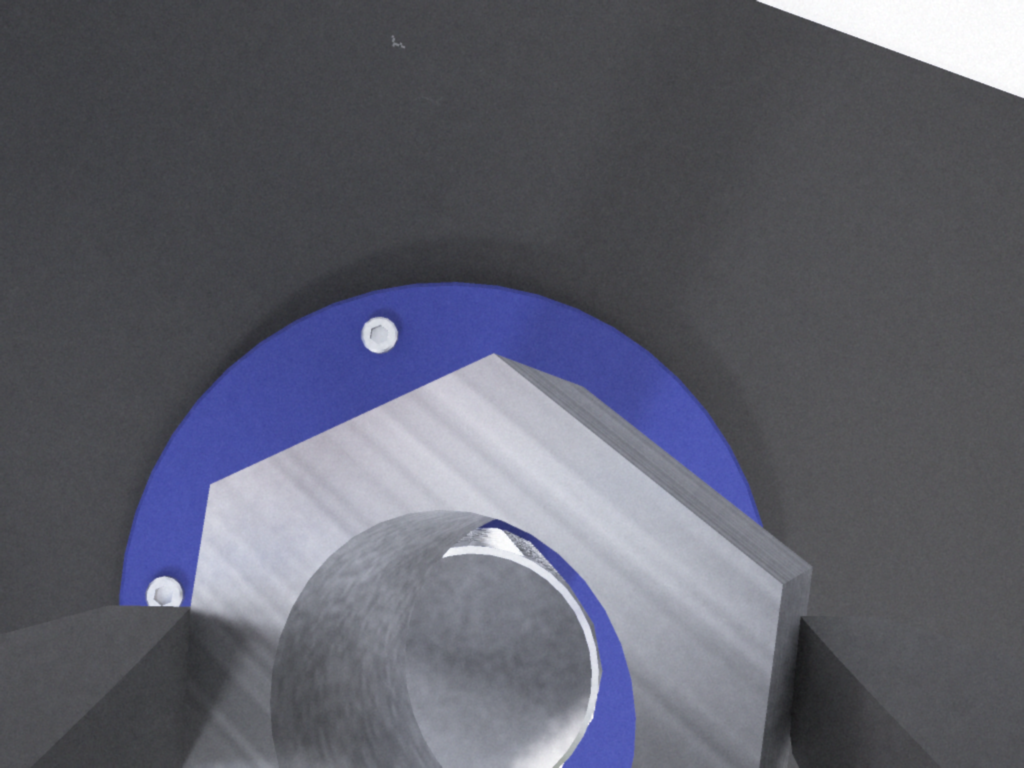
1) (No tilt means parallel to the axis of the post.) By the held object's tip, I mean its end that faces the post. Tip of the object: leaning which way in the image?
Right
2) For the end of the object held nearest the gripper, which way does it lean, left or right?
left
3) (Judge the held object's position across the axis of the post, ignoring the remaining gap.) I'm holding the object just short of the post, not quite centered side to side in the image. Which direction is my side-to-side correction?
Leftward.
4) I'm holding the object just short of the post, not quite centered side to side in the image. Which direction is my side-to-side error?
Rightward.
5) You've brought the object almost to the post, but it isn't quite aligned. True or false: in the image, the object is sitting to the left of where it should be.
False
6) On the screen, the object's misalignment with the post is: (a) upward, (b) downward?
(a) upward
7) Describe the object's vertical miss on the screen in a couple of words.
Too far up
